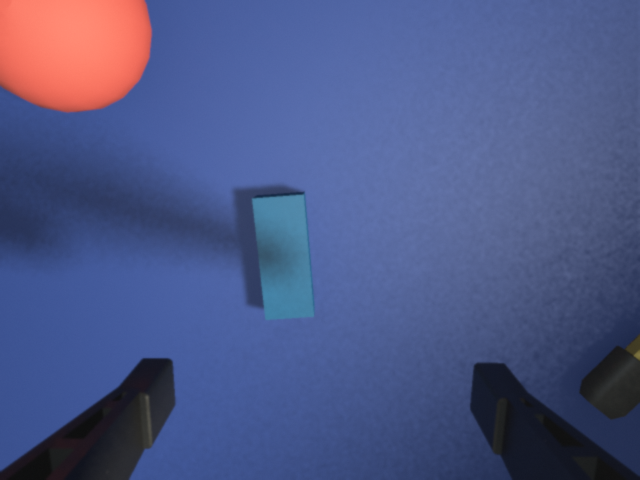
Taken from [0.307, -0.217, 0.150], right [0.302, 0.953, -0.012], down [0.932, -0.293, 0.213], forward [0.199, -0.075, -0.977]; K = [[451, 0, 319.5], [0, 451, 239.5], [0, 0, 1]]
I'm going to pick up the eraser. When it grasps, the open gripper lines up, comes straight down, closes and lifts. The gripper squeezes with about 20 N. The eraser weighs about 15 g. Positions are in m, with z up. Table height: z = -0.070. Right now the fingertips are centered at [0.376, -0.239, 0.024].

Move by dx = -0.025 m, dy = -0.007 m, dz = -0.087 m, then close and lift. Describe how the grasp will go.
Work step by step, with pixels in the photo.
Open fingertips: [200, 248] and [387, 250]
Their height above the table: 0.008 m
Way in: clear.
The fingers overlap it by 0.006 m from their tips.
Width at the pads: 0.023 m
Once gripped, the pads press on it head-on.
Weight: about 15 g
Center of mass: [285, 255], 0.003 m horizontally from the middle of where it's gripped
The pads can hold that.
Answer: It's held firmly, and lifts cleanly.

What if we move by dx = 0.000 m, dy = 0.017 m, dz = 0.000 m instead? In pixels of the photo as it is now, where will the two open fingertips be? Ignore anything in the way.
[225, 367] and [525, 372]

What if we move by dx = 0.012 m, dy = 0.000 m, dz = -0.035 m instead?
[215, 362] and [449, 365]

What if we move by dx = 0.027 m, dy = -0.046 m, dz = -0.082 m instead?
[162, 368] and [342, 371]
